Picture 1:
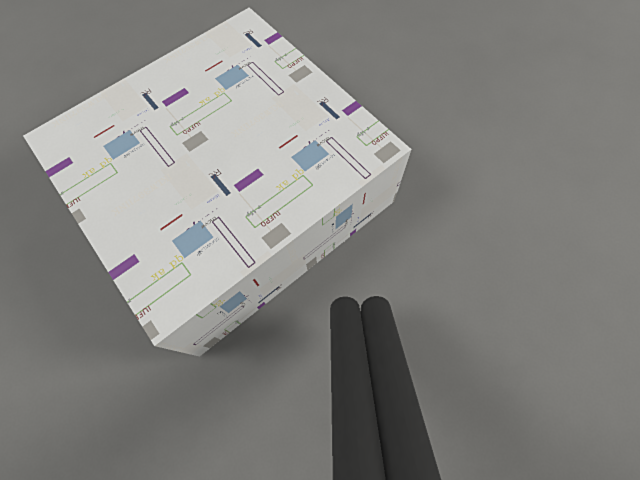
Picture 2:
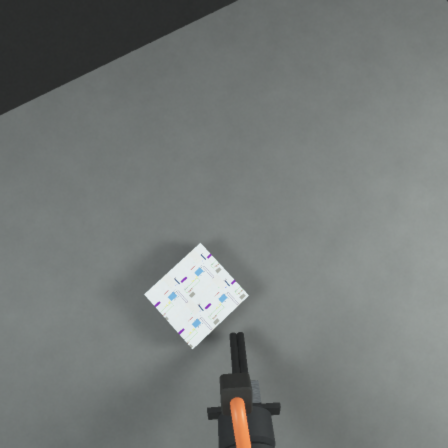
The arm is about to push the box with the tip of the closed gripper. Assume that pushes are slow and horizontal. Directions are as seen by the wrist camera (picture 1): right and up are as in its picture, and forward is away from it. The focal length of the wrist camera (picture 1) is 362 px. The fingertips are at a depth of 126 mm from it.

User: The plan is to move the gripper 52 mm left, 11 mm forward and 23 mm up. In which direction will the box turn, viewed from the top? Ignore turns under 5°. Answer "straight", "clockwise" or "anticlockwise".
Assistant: clockwise
